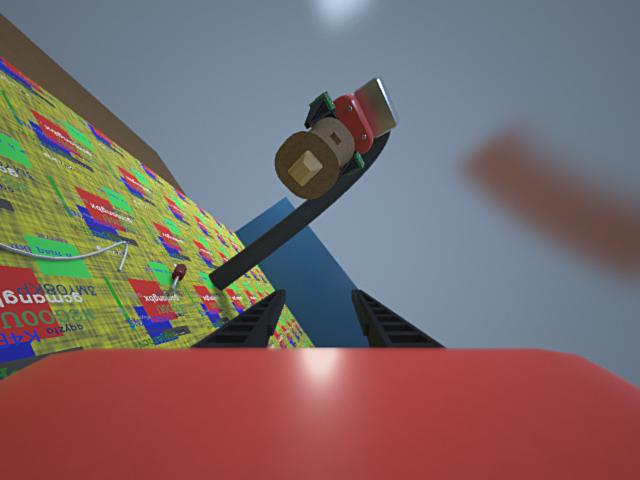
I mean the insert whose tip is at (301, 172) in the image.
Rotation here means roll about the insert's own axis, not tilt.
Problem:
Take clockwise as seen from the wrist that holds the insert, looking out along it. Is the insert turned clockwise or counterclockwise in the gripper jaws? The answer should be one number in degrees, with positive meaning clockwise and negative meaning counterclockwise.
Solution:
13
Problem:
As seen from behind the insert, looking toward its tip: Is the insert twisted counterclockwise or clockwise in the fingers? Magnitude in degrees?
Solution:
clockwise, 13 degrees
